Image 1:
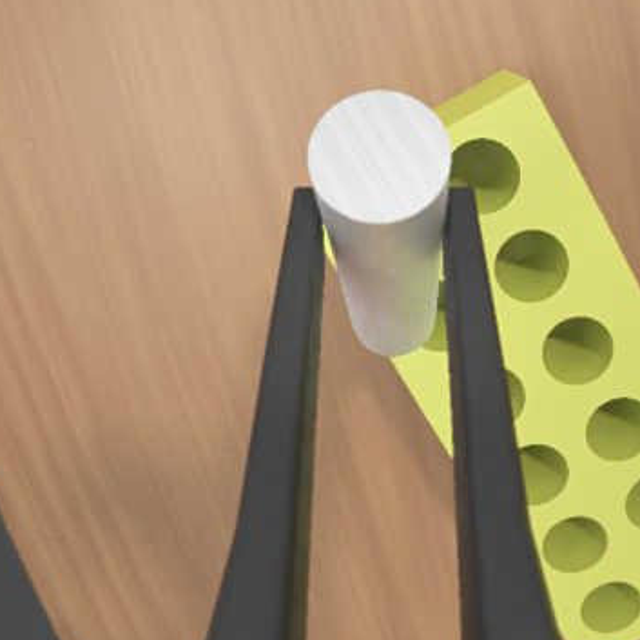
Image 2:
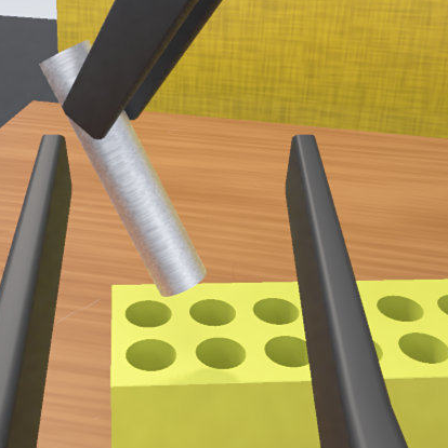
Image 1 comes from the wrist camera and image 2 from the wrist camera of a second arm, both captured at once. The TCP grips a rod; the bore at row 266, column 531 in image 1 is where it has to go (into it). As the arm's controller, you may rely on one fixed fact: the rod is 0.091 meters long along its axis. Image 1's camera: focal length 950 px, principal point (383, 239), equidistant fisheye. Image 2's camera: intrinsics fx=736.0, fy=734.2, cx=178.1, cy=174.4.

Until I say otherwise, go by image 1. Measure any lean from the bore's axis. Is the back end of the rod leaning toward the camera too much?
Yes
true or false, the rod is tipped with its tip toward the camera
false
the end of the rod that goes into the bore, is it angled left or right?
left
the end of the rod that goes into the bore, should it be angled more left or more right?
right
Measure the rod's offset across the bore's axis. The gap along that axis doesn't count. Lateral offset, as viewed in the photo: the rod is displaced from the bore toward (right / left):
Left
